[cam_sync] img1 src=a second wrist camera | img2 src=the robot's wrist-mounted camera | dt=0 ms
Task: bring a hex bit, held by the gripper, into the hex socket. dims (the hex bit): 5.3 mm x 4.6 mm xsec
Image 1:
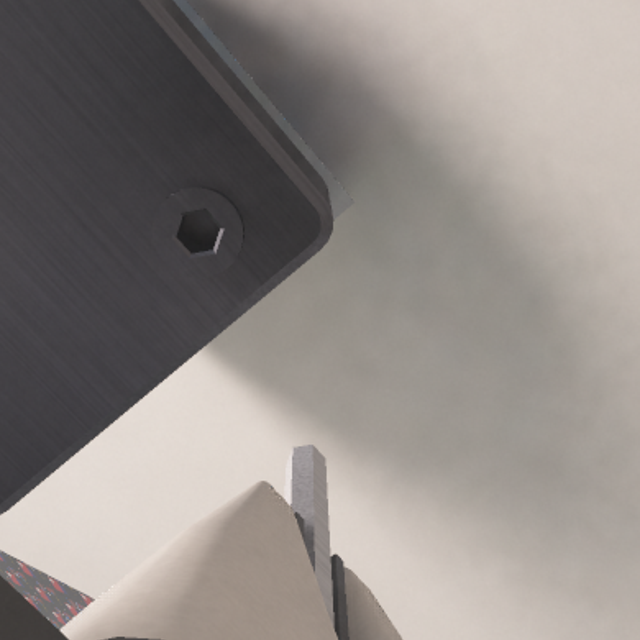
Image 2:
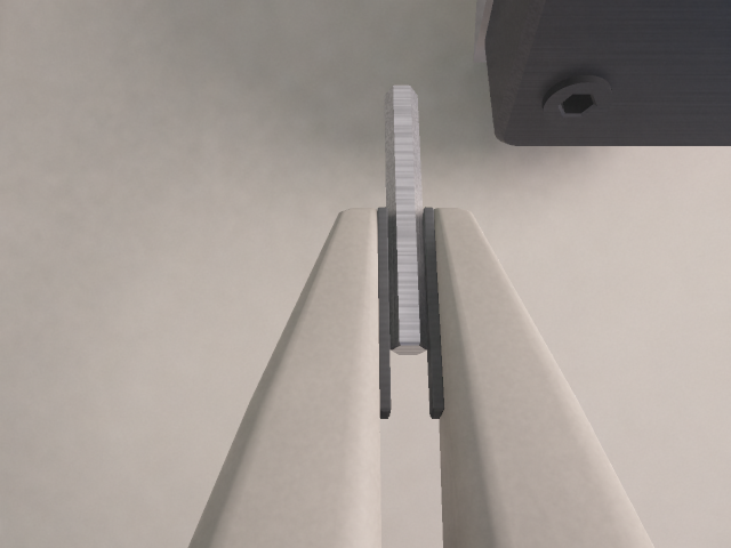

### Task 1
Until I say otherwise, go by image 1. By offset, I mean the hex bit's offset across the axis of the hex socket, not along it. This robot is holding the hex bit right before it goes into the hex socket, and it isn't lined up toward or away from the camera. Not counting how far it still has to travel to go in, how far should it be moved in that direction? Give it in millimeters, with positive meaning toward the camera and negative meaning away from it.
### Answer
+26 mm
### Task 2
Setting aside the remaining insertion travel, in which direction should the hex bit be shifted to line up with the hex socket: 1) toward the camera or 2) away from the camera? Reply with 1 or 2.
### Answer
1
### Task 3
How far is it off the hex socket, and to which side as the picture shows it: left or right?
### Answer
19 mm to the right
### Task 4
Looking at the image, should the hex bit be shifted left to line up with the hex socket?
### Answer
Yes
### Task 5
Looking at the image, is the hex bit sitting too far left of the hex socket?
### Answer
No
